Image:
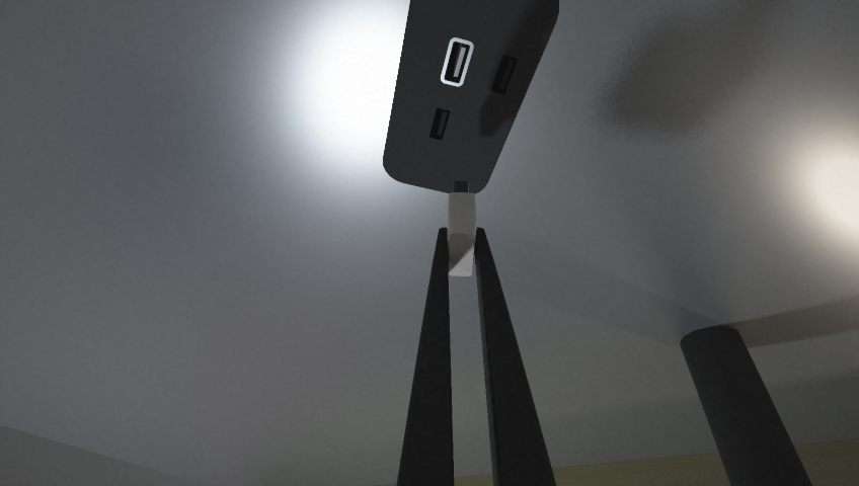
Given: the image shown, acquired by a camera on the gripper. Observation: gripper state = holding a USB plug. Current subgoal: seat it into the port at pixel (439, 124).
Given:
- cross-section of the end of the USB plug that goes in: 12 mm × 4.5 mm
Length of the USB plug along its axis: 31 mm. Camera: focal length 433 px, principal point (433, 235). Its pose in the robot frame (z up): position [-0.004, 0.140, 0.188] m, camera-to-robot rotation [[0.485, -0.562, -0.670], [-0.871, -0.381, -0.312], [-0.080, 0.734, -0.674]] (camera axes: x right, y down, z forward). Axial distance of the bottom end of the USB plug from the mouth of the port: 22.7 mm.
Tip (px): (460, 196)
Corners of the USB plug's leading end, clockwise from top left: (454, 180), (468, 181), (466, 212), (453, 211)
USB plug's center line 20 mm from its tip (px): (461, 231)
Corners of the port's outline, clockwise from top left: (436, 107), (450, 110), (442, 140), (429, 137)
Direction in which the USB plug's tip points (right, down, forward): [0.04, -0.59, 0.81]
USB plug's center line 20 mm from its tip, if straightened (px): (458, 241)
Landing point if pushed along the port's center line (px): (462, 155)

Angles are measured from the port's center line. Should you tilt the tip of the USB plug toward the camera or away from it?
toward

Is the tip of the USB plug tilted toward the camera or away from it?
away

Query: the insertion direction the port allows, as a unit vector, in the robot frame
[0.00, 0.00, -1.00]

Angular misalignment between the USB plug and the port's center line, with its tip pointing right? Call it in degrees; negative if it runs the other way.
-2

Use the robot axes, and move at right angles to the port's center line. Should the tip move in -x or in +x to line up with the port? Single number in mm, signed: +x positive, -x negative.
+7

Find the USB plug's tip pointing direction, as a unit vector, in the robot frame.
[-0.19, -0.06, -0.98]

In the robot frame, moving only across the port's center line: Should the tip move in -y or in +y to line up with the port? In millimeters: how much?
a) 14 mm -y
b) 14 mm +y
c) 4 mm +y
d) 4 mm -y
b

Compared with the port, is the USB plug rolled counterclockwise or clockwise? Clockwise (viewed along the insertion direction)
Counterclockwise

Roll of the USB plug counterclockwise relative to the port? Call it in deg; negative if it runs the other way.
+13

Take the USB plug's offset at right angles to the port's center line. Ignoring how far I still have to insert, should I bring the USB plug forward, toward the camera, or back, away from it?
I should bring it forward.

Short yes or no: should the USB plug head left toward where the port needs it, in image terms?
Yes
